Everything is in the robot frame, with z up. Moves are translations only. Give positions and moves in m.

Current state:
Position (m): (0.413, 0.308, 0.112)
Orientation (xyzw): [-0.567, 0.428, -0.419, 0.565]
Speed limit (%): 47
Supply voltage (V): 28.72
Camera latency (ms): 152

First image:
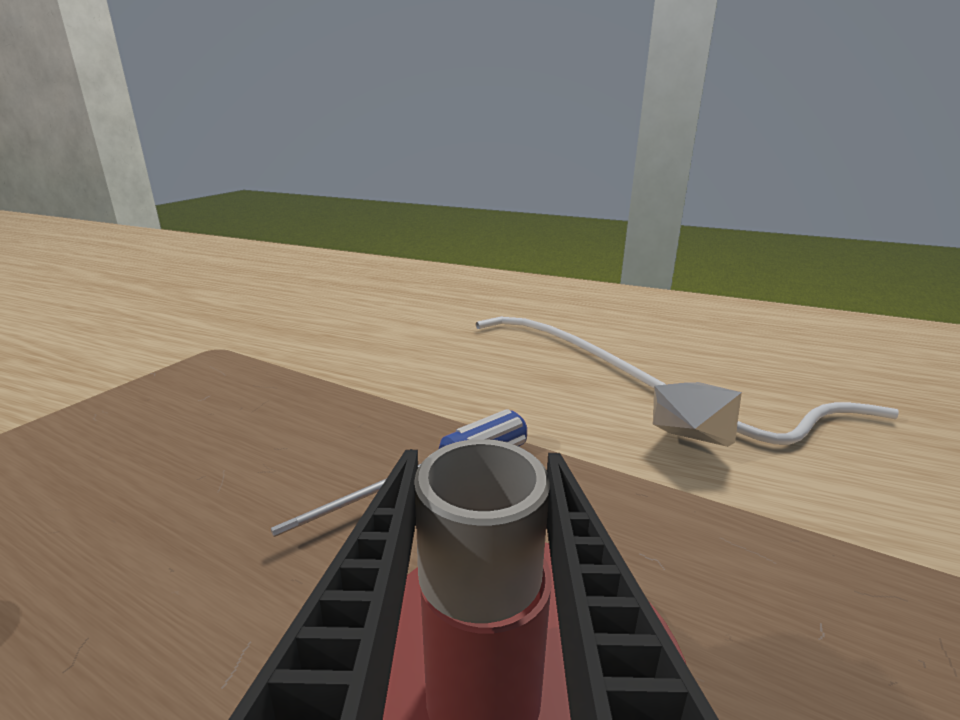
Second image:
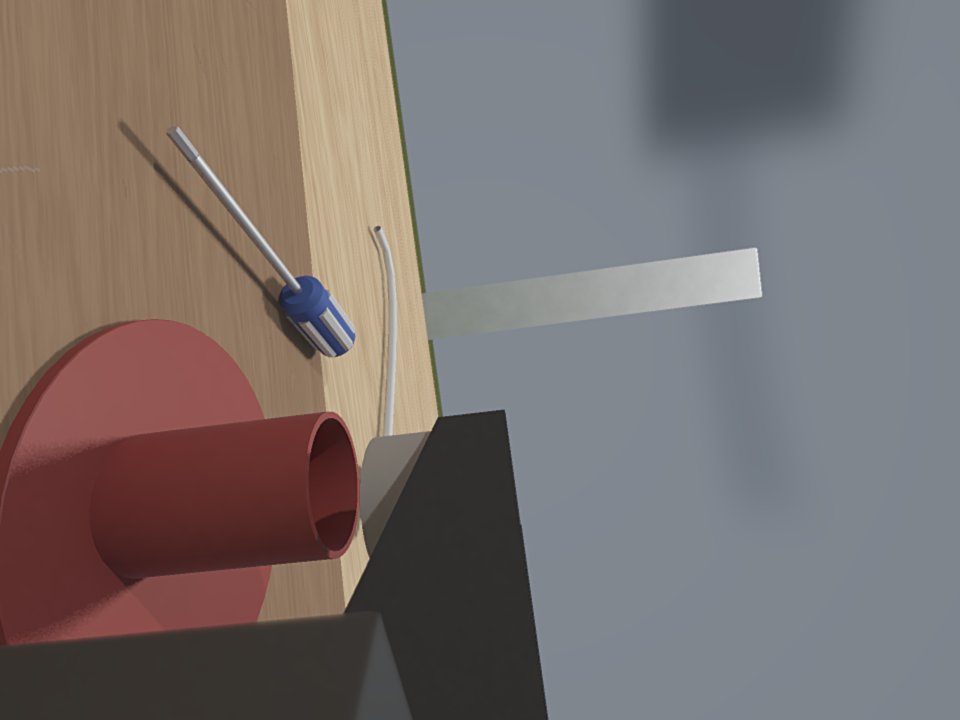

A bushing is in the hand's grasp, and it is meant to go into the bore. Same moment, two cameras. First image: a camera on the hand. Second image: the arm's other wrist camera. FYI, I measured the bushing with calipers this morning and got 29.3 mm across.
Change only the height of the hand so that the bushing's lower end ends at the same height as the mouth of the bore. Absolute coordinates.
(0.413, 0.308, 0.098)
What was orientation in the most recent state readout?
[-0.567, 0.428, -0.419, 0.565]
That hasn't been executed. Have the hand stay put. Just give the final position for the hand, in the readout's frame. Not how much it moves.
(0.413, 0.308, 0.112)
